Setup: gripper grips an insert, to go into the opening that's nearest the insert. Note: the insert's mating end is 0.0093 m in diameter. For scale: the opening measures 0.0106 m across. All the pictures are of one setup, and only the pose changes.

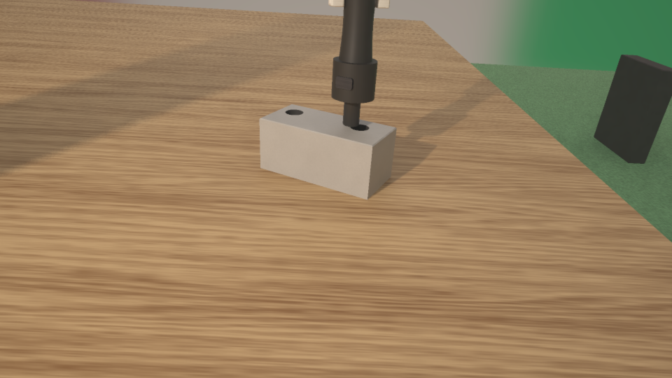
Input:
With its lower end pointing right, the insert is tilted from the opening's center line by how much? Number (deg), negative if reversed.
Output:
0
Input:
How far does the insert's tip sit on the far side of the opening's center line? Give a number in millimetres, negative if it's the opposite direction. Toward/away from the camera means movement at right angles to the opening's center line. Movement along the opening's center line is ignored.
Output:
-2.5
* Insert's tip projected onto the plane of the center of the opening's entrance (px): [350, 128]

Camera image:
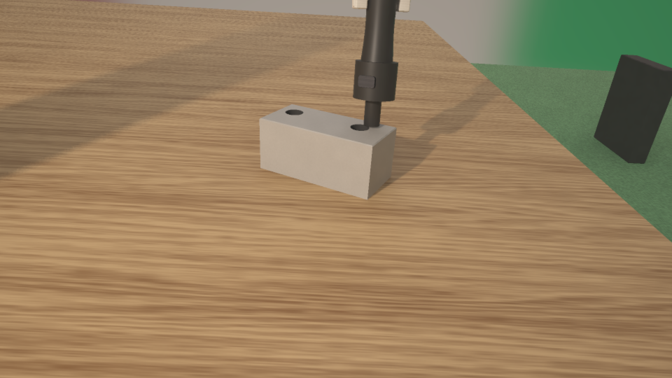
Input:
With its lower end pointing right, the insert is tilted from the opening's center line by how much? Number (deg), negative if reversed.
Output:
1
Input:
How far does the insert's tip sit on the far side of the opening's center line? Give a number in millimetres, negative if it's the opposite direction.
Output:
2.7
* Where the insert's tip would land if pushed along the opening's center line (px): [371, 126]

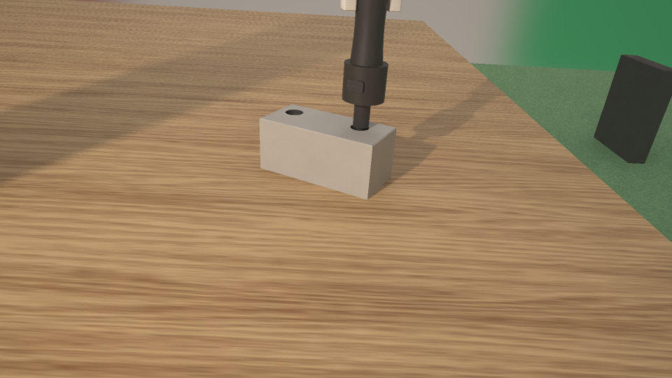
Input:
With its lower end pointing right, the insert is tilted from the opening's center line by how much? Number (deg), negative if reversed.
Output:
0
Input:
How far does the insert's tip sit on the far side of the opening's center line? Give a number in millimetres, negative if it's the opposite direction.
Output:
0.3
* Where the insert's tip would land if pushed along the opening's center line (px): [360, 127]

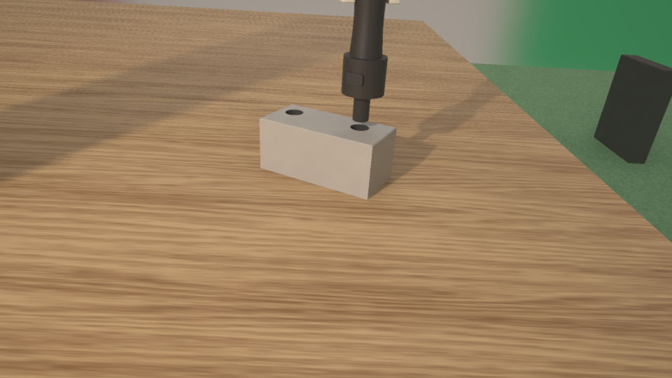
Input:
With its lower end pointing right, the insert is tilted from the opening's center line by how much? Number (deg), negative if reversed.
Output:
0
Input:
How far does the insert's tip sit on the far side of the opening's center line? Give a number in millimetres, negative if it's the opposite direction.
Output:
0.0
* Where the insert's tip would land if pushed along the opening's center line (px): [359, 127]

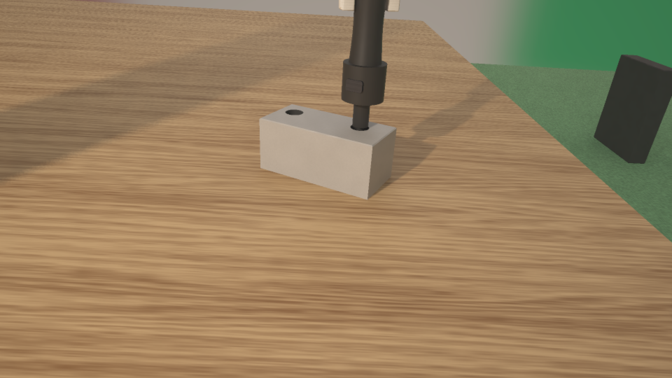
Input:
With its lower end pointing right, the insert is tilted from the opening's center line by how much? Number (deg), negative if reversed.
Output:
0
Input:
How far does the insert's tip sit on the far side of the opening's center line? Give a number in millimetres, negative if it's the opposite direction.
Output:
0.5
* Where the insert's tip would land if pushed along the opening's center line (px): [360, 127]

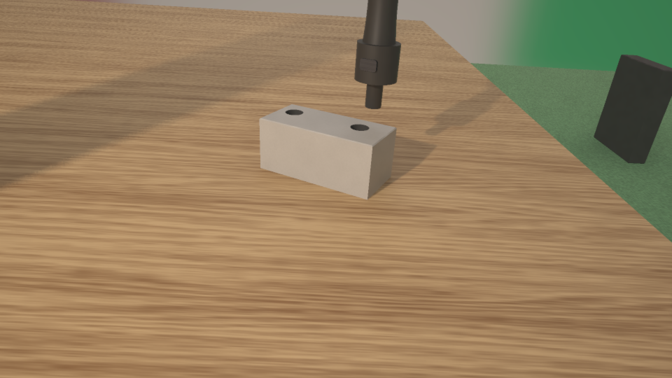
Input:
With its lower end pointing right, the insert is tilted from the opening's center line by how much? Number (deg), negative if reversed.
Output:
0
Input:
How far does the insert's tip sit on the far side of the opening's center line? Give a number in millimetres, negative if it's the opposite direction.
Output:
5.8
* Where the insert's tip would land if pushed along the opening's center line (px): [371, 124]
